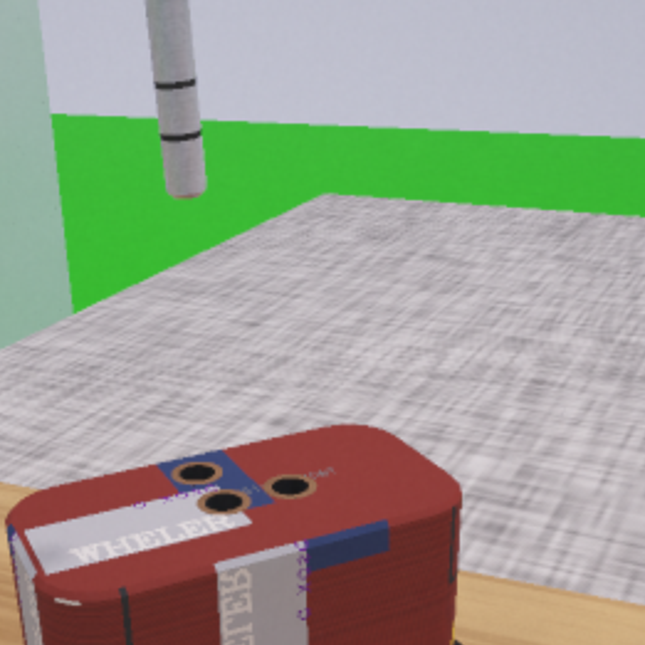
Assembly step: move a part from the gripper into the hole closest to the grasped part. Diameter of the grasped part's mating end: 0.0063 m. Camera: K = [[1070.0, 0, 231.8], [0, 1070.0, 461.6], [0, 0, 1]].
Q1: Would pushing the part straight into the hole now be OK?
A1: Not yet. Tilt the part's top 2.5 degrees right and 3.1 degrees away from the camera, pivoting on its tip. Shift the part 3.2 mm right. Then guide it straight in.
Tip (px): (187, 195)
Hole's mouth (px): (223, 502)
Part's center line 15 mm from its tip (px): (176, 95)
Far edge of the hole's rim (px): (223, 493)
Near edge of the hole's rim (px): (224, 511)
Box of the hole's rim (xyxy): [204, 493, 243, 511]
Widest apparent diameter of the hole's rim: 38 px
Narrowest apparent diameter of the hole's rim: 18 px
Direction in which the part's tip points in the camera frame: [0.08, 0.87, 0.49]
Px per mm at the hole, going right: 5.6
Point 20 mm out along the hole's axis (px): (218, 398)
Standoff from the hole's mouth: 54.5 mm
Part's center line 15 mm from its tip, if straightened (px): (181, 94)
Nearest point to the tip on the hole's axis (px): (207, 194)
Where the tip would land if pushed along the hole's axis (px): (206, 502)
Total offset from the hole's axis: 3.2 mm
